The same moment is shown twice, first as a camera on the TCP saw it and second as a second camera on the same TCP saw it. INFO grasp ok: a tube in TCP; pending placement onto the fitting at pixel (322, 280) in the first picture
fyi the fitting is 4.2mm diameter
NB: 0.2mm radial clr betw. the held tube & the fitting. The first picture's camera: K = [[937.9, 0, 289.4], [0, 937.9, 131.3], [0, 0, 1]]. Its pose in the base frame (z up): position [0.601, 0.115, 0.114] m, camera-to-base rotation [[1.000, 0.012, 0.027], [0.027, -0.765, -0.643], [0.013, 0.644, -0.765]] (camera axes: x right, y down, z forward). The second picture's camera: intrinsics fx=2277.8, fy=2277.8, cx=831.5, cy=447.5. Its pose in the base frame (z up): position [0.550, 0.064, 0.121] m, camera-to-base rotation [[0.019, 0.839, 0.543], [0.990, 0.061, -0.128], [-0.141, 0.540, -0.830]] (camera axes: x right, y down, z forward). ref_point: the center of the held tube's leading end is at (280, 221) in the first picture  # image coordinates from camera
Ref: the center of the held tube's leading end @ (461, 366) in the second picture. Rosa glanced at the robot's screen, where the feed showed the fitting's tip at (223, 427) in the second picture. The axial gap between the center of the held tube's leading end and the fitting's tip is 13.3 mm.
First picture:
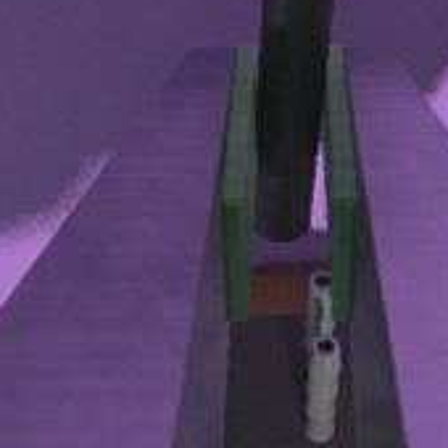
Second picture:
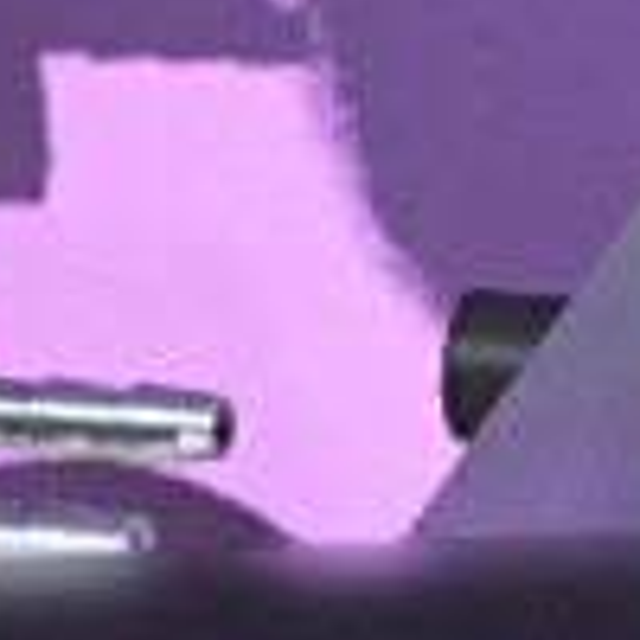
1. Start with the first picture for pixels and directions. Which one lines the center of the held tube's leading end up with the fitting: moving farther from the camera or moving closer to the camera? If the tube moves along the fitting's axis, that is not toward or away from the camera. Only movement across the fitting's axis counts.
Farther
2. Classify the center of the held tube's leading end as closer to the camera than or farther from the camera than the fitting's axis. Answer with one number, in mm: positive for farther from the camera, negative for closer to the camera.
-2.7
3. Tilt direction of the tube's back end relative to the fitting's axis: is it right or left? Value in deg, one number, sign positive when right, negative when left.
2.0
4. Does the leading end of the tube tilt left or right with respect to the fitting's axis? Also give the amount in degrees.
Left, 2.0 degrees
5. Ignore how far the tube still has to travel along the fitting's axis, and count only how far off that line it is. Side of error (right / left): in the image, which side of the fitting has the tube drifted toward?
Left
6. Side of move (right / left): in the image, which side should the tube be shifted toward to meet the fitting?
Right
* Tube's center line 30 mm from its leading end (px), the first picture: (297, 12)
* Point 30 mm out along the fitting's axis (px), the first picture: (335, 101)
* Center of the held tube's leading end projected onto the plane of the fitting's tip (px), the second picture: (184, 349)
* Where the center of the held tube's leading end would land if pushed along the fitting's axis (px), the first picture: (278, 294)
